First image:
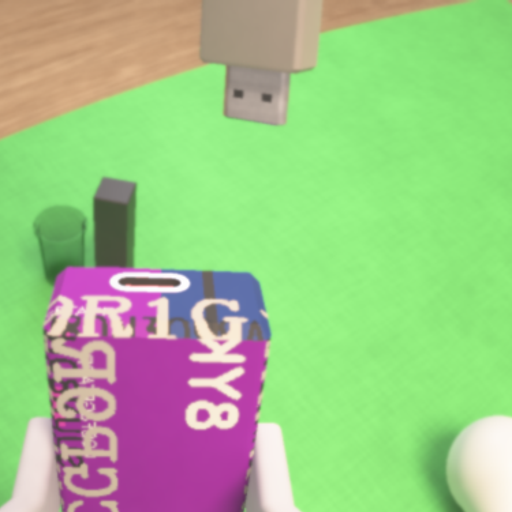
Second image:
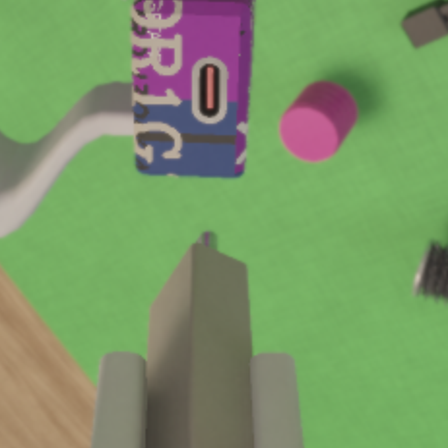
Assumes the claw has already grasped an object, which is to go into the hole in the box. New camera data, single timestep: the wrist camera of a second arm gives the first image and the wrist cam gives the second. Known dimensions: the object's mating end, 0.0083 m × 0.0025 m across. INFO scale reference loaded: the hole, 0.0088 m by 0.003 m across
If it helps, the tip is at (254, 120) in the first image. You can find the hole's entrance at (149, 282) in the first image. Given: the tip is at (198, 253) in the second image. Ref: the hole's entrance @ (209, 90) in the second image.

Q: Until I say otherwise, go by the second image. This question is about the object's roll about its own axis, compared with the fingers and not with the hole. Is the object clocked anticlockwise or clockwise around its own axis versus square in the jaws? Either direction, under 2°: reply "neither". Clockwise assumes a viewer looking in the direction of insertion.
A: Clockwise
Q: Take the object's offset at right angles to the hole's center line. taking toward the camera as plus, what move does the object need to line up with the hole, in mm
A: +12.2 mm
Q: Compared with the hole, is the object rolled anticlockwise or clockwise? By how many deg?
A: 28° clockwise
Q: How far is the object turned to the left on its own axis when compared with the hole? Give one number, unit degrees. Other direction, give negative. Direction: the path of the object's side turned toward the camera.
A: -28
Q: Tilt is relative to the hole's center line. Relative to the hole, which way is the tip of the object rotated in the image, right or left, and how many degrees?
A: Left, 4 degrees
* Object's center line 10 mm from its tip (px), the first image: (260, 41)
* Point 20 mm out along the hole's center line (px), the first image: (152, 143)
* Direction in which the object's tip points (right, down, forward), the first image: [-0.03, 0.81, 0.58]
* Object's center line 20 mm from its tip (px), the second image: (197, 354)
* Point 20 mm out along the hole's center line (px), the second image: (199, 159)
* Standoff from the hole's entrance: 23.5 mm
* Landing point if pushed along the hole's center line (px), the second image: (209, 163)
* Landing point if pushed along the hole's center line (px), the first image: (238, 284)
